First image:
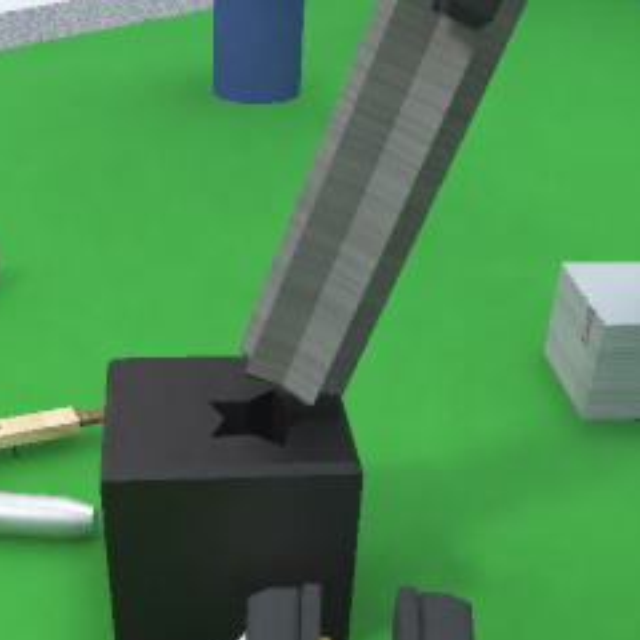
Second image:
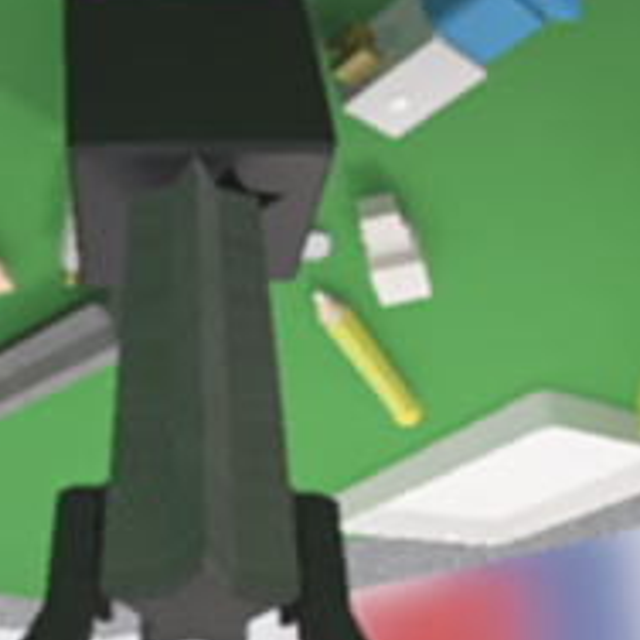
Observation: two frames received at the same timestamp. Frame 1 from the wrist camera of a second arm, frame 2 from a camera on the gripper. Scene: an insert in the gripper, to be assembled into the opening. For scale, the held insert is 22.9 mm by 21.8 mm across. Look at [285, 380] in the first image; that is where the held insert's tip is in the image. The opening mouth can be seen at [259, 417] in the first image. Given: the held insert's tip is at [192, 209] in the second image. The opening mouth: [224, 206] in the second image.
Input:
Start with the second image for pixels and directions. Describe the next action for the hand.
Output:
Tilt the insert's back end 22 degrees to the far side, pivoting on its tip. Move the insert 5.8 mm right and 6.5 mm to the far side. Then push it straight in.
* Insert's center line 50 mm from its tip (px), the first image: [398, 119]
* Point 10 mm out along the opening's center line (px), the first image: [260, 369]
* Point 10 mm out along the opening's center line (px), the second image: [229, 250]
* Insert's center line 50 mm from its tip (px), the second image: [197, 403]
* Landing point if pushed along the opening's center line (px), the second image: [190, 189]
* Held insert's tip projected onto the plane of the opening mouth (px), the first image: [285, 400]

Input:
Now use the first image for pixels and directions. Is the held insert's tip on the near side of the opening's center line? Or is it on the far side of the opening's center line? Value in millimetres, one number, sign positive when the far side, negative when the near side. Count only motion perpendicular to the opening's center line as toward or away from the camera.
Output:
+7.2

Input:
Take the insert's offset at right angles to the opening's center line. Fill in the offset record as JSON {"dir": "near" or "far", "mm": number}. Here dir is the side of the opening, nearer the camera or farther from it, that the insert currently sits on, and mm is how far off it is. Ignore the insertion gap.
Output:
{"dir": "far", "mm": 7.2}

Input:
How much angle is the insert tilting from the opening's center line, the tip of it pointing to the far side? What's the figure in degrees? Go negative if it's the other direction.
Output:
-7
